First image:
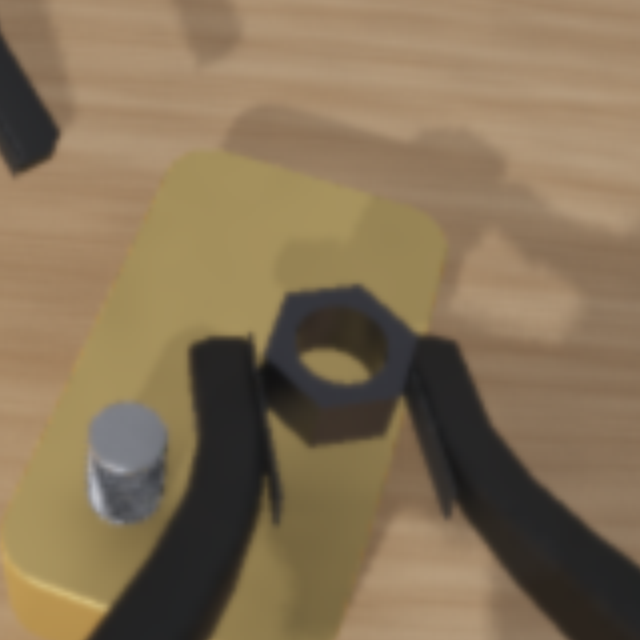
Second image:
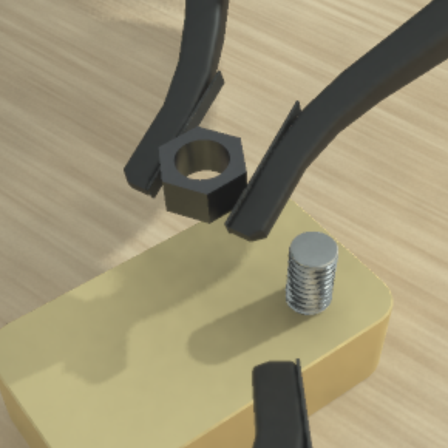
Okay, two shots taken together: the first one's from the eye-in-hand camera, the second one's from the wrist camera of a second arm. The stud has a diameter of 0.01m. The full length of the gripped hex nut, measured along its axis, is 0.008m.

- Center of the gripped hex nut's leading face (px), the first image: (329, 386)
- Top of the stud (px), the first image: (127, 435)
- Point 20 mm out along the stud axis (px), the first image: (131, 344)
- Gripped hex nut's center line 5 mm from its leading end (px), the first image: (336, 361)
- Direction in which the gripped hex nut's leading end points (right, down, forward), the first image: [-0.02, 0.64, 0.77]
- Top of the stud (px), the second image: (314, 248)
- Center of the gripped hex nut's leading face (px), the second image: (204, 190)
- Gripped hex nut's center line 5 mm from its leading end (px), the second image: (203, 172)
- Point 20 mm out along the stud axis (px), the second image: (323, 173)
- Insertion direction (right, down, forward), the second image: [0.01, 0.62, 0.79]
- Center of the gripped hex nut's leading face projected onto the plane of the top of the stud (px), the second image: (205, 211)
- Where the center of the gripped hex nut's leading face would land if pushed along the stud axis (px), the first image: (321, 412)
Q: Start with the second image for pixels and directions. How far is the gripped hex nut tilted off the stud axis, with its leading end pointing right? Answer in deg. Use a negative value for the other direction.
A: 3
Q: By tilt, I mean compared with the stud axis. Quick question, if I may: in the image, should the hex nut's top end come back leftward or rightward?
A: It should come back 3° rightward.
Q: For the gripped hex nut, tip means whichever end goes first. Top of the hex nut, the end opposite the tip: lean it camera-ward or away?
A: Away
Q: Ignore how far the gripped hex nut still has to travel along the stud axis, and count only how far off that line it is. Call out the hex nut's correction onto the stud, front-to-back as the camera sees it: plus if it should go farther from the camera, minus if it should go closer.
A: -9 mm
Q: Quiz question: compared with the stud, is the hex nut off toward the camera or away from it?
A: Away from it
